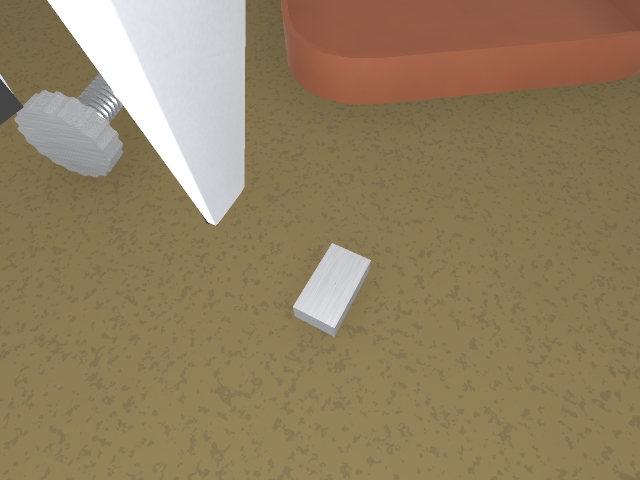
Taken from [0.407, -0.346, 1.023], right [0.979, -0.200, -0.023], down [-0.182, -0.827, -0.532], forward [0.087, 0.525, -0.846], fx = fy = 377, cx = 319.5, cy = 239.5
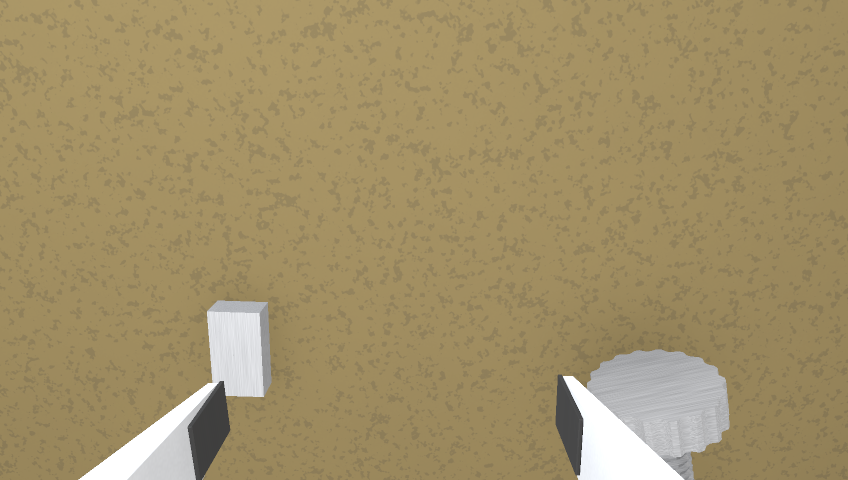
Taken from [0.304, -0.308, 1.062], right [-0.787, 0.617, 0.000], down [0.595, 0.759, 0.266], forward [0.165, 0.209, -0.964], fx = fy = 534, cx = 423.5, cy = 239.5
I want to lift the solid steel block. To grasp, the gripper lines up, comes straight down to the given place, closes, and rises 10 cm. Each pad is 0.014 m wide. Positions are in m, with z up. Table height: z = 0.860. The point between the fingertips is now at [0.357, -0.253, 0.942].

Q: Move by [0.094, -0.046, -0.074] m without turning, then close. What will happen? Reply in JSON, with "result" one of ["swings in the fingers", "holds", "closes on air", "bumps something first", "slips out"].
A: {"result": "bumps something first"}

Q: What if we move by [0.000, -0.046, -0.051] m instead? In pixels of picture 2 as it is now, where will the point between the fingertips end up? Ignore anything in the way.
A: [312, 218]

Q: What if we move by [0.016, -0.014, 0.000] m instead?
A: [306, 398]
